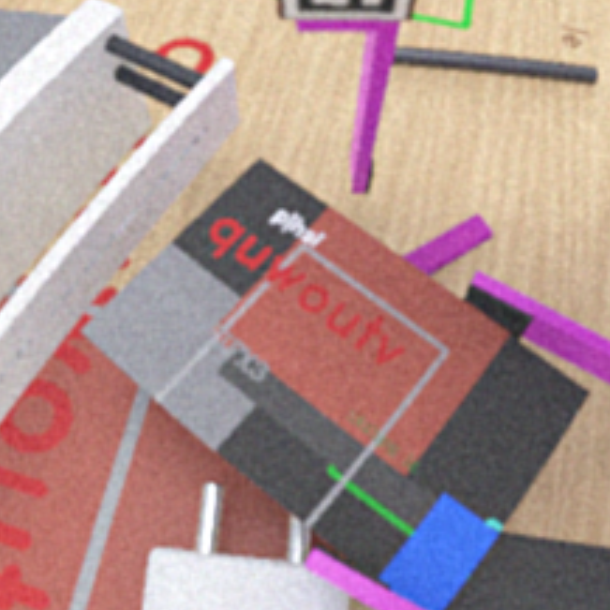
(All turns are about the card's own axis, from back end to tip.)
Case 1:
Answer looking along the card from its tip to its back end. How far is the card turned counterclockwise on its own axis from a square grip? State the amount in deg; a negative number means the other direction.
0

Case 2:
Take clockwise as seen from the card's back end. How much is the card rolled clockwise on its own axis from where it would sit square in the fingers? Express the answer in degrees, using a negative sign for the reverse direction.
0
